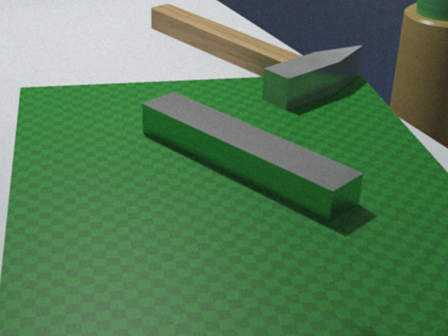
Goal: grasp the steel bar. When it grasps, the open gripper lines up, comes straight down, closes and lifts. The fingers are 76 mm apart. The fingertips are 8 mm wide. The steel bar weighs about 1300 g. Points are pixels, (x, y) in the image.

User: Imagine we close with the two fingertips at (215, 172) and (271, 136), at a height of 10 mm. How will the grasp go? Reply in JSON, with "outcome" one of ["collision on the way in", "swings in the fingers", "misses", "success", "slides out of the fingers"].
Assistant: {"outcome": "success"}
